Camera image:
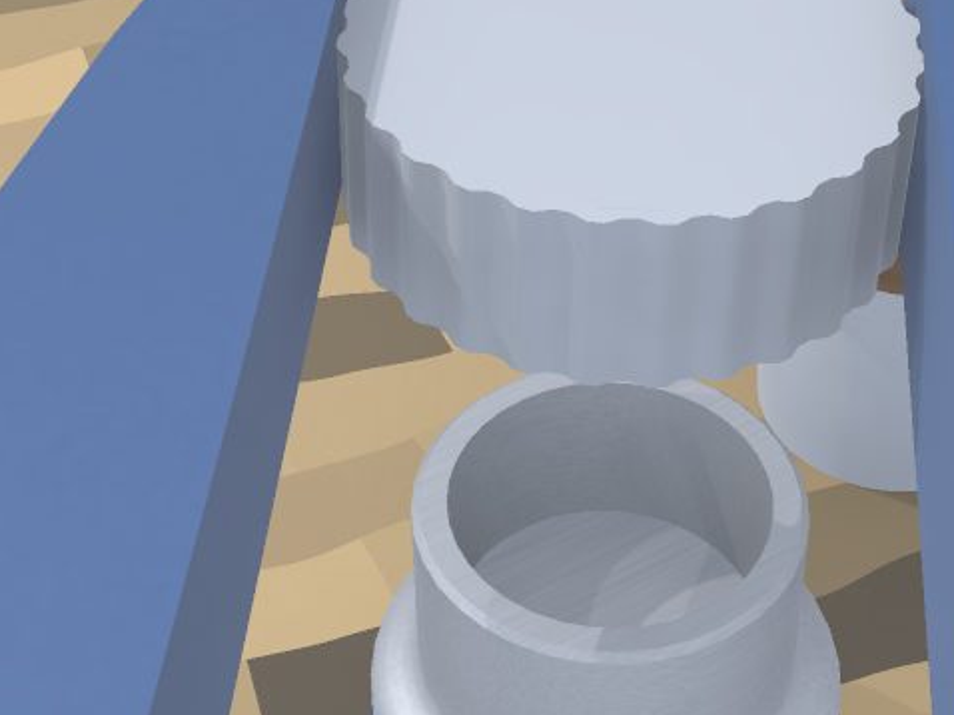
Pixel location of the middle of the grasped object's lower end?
(622,190)
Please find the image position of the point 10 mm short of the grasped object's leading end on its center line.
(630,49)
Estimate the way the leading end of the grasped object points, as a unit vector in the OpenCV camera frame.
[-0.01, 0.80, 0.60]
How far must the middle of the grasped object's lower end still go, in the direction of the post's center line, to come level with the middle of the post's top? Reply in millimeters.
25.9 mm
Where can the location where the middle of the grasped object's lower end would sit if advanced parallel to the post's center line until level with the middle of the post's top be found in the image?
(613,501)
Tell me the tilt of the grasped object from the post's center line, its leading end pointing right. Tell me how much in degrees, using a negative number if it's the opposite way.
-1
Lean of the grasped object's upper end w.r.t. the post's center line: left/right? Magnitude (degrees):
Right, 1 deg
